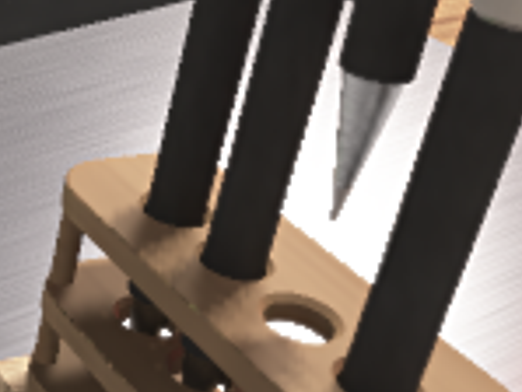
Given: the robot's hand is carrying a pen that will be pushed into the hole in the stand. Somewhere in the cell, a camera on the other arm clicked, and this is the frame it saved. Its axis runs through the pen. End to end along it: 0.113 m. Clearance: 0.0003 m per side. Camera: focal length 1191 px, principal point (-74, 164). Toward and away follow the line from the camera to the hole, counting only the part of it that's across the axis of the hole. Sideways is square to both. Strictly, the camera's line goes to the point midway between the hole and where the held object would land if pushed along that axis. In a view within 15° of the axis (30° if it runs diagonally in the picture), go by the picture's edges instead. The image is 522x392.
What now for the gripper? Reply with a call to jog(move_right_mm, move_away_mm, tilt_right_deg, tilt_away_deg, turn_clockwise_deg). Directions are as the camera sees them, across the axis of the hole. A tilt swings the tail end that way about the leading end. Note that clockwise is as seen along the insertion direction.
jog(-0.1, 0.0, 2, -1, 0)
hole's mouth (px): (301, 316)
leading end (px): (332, 220)
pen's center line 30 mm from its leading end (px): (385, 38)
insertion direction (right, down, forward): [-0.12, 0.88, 0.46]
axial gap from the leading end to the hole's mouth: 18 mm
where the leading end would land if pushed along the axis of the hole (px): (301, 316)
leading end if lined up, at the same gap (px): (331, 220)
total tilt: 2 deg
